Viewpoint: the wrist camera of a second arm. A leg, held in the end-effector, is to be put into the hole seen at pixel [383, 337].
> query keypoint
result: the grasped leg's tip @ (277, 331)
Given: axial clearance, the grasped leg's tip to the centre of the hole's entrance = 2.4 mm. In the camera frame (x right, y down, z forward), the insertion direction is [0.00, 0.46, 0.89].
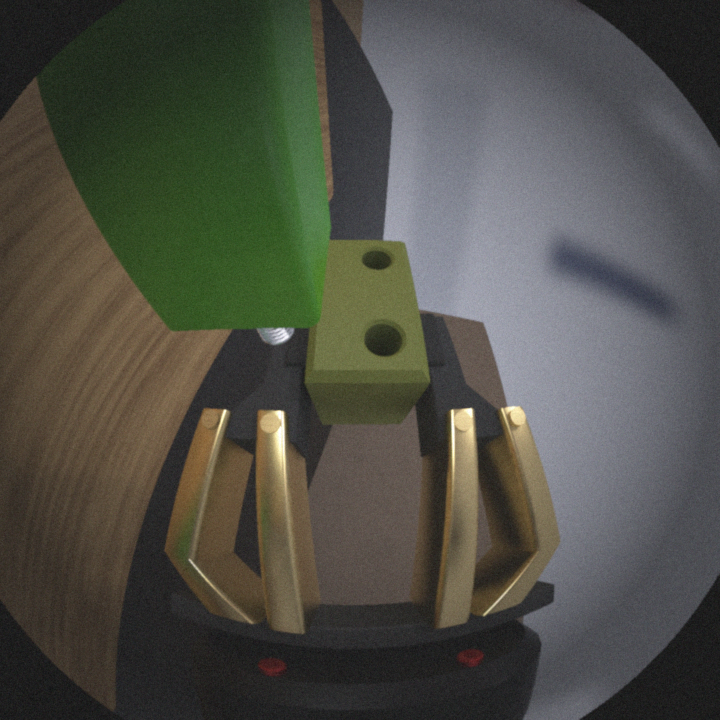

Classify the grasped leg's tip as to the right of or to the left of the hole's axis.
left

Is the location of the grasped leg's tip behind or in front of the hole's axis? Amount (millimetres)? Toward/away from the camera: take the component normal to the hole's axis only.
behind, 3.8 mm

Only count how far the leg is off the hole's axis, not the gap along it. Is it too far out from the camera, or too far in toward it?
Too far out from the camera, 3.8 mm.
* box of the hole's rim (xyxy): [364, 321, 402, 354]
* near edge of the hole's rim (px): (387, 354)
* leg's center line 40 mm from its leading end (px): (214, 153)
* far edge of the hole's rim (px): (379, 321)
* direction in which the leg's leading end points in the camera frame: [0.00, 0.46, 0.89]
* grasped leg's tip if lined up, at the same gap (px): (384, 331)
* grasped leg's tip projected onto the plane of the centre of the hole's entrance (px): (279, 336)
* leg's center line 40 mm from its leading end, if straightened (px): (214, 153)
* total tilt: 0 degrees
